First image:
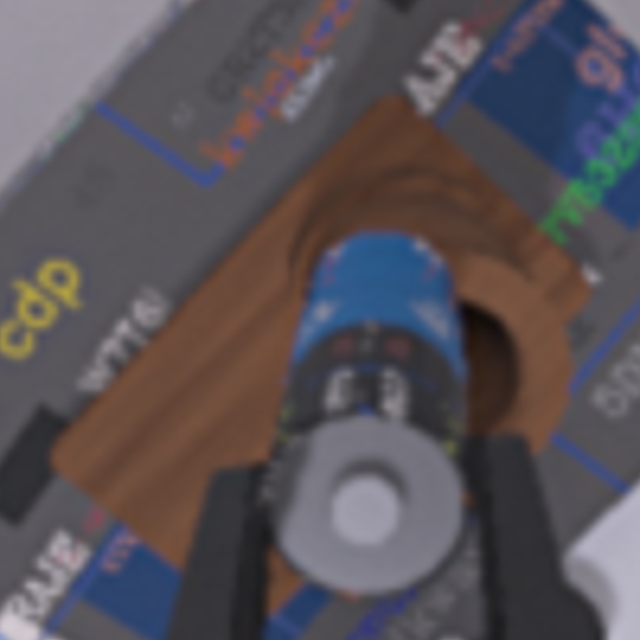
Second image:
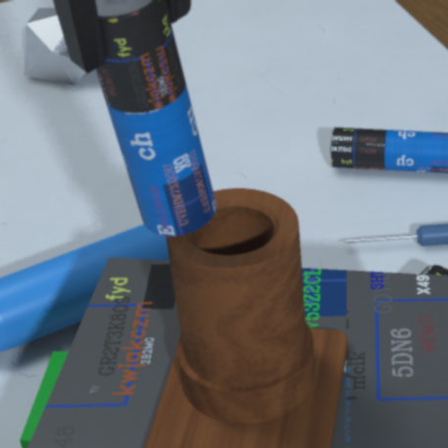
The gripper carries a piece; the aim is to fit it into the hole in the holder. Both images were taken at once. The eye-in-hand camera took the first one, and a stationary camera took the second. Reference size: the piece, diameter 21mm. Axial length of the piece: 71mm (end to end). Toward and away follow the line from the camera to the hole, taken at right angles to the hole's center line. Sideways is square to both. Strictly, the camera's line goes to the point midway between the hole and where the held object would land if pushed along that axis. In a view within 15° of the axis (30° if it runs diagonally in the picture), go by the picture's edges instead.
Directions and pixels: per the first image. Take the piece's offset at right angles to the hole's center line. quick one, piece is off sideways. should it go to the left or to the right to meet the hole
to the right
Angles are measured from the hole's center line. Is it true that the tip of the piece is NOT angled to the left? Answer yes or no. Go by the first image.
yes
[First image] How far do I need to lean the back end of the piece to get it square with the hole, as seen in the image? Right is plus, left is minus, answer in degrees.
6.8°
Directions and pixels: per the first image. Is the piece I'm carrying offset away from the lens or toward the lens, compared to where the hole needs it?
It's offset toward the lens.
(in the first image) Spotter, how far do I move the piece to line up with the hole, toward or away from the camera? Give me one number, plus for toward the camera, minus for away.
-14.6 mm
